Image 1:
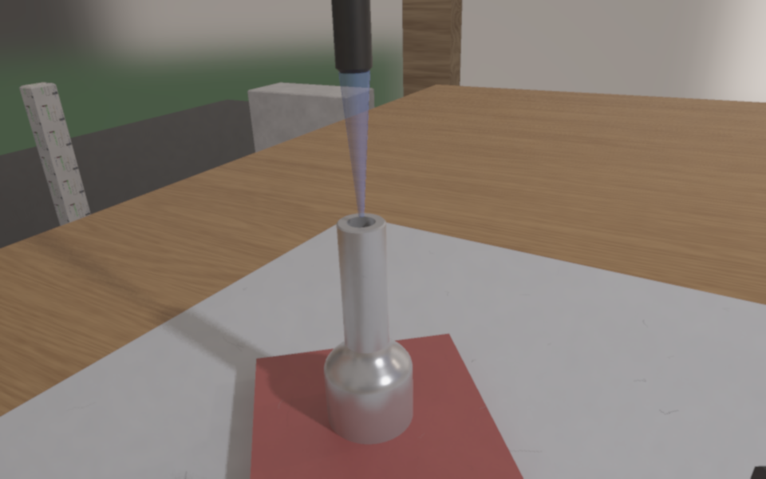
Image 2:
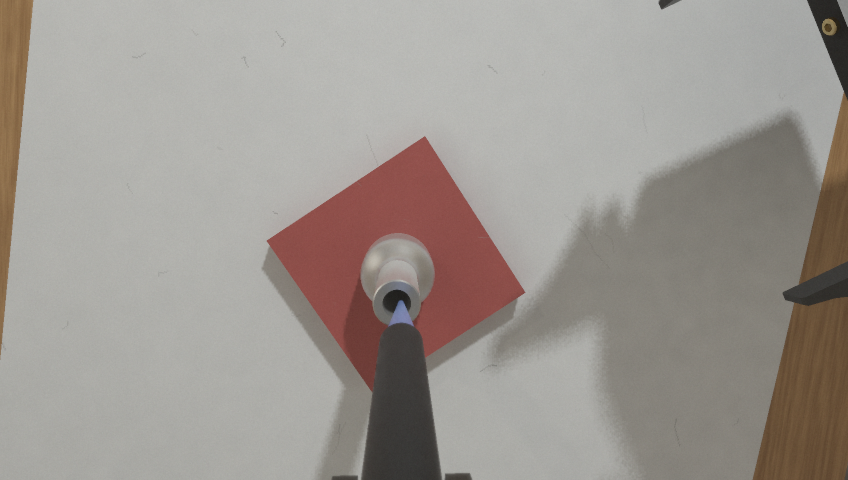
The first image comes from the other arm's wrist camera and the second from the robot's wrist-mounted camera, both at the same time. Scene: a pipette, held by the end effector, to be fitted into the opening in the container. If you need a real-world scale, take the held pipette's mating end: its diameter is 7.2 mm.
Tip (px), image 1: [361, 216]
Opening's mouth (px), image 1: [361, 221]
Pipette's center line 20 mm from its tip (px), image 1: [357, 138]
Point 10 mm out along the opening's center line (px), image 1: [359, 185]
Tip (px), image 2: [401, 302]
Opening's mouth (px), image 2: [396, 303]
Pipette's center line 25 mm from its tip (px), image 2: [401, 328]
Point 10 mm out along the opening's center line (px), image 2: [396, 312]
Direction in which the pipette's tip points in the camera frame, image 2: [-0.04, -0.10, 0.99]
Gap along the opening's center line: 2.1 mm
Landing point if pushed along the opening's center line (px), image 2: [400, 301]
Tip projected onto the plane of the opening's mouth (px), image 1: [361, 223]
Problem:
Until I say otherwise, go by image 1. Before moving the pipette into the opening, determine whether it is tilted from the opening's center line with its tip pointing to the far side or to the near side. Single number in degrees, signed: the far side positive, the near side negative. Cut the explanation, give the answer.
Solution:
0
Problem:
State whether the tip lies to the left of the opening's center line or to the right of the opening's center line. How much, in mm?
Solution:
0.1 mm right
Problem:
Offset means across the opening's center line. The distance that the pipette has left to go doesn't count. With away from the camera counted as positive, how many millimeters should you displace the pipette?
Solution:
1.3 mm
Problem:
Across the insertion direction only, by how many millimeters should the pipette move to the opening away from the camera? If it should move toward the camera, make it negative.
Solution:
+1.3 mm
